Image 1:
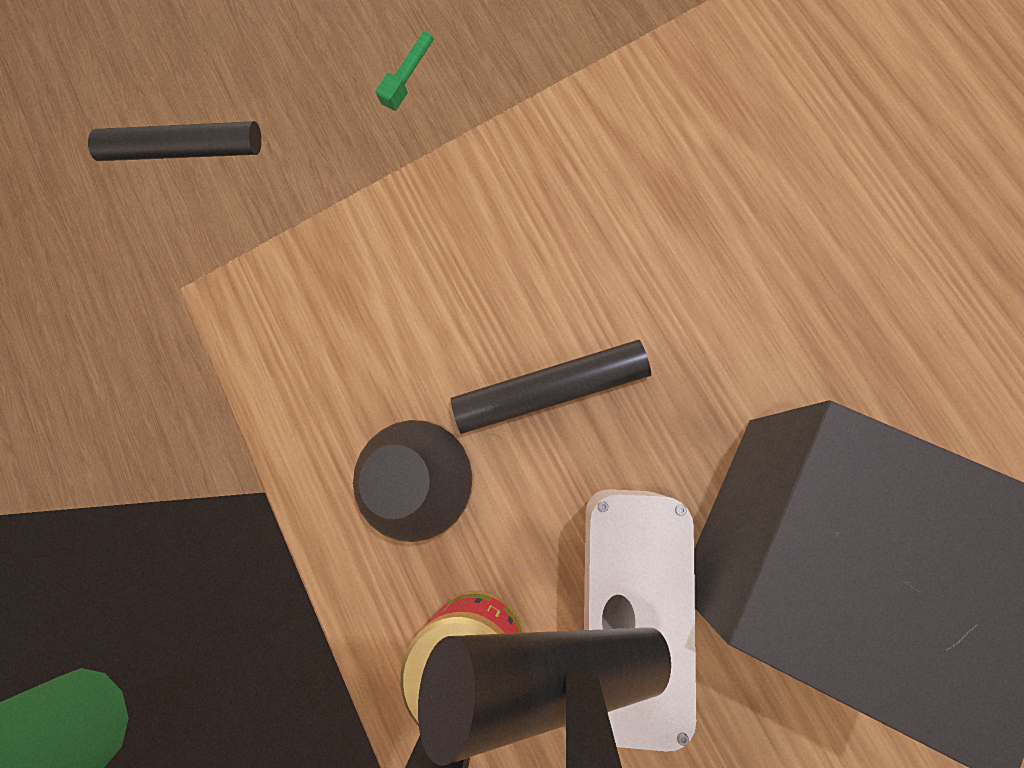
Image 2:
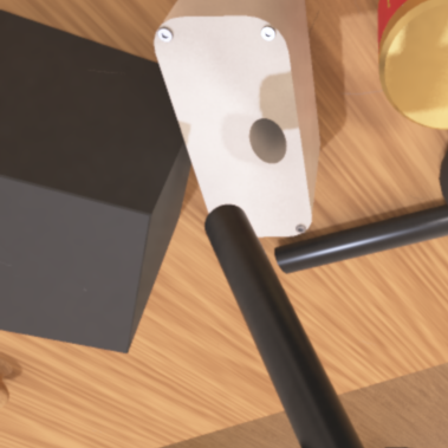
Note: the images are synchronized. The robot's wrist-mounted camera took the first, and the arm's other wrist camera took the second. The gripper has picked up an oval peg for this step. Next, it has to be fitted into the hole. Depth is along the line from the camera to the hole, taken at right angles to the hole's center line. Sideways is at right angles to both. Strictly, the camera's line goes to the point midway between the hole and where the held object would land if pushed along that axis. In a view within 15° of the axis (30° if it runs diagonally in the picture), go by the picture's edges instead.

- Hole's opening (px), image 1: (618, 621)
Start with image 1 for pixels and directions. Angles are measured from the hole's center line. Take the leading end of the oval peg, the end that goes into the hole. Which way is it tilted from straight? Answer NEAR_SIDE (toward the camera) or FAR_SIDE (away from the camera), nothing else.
FAR_SIDE
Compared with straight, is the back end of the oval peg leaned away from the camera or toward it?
Toward the camera
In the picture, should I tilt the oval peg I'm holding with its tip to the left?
Yes
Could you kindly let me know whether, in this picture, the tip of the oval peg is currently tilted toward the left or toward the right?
The tip is tilted toward the right.
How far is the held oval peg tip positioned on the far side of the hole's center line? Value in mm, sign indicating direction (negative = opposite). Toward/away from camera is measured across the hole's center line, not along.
3
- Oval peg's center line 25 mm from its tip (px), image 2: (256, 286)
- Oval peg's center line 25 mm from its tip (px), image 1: (622, 666)
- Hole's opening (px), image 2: (268, 141)
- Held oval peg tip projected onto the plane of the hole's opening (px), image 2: (250, 141)
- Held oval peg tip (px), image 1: (651, 661)
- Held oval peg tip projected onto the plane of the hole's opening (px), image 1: (634, 623)
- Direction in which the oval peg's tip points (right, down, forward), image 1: [0.56, 0.33, 0.76]
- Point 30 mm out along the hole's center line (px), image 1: (626, 644)
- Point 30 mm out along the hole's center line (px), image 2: (255, 194)
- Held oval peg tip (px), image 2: (226, 224)
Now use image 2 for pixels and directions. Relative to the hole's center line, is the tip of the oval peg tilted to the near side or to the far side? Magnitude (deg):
Near side, 1°
